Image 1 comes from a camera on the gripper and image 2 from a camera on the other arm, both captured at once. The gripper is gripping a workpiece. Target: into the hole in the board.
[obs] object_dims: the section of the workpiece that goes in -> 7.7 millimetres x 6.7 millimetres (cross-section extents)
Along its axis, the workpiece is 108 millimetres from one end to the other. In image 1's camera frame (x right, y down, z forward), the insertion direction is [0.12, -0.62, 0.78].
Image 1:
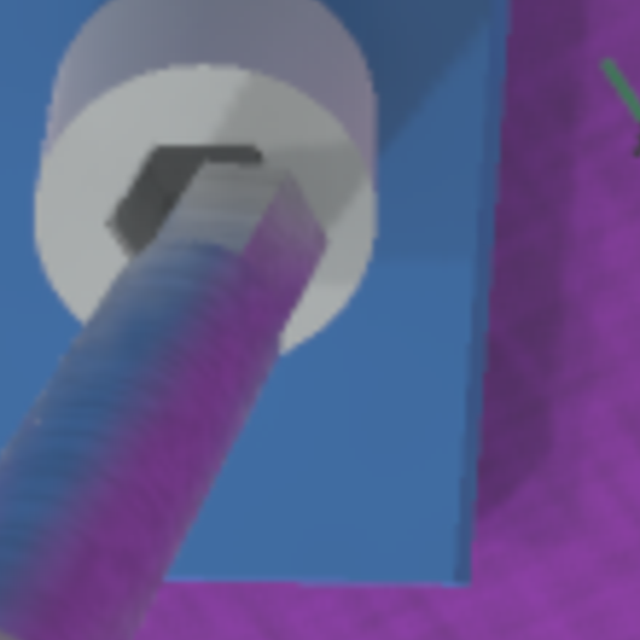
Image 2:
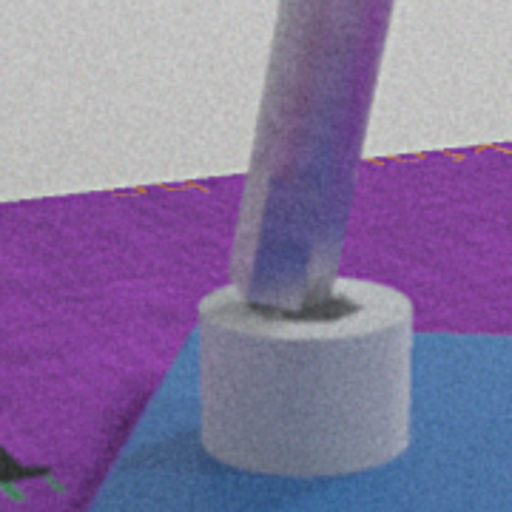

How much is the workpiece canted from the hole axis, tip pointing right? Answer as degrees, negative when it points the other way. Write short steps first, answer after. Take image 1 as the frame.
Tip at (247, 230)
30 mm back along its center line: (63, 549)
If it were straight, that would be at (223, 622)
The difference has a component of 165.2 px left
At about 26.78 px/mm, that's 165.2 / 26.78 = 6.2 mm
Its tail end leans asin(6.2 / 30) = 12° that way, so its tip points right
Answer: 12
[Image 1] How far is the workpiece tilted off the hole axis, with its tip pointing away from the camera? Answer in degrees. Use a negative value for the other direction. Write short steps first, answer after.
Tip at (247, 230)
30 mm back along its center line: (63, 549)
If it were straight, that would be at (223, 622)
The difference has a component of 51.0 px towards the camera
At about 21.73 px/mm, that's 51.0 / 21.73 = 2.3 mm
Its tail end leans asin(2.3 / 30) = 4° that way, so its tip points away from the camera
Answer: 4
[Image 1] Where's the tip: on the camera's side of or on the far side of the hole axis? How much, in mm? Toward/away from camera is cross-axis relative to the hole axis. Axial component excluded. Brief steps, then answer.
Image 1: tip at (247, 230), hole at (203, 222)
Image 2: tip at (278, 294), hole at (305, 306)
Let g be the gap along the axis, d the offset away from image 1's camera, and s the offset to the right in image 1
s ≈ 2.0 mm
In image 1 it looks 0.3 mm out along the axis: 0.48 g + 0.88 d - 0.01 s = 0.3
In image 2 it looks 0.8 mm out along the axis: 0.96 g + 0.29 d + 0.05 s = 0.8
Solving: g = 0.7 mm, d = 0.0 mm
Answer: 0.0 mm
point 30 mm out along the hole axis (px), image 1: (171, 608)
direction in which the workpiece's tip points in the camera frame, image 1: [0.32, -0.52, 0.79]
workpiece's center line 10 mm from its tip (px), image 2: (303, 165)
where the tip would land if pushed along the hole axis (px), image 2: (278, 305)
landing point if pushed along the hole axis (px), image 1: (248, 221)
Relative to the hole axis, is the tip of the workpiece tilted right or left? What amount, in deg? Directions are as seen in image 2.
11° left
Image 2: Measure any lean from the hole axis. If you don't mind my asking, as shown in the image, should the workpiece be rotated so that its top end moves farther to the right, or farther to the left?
Its top end should move 11° farther to the left.
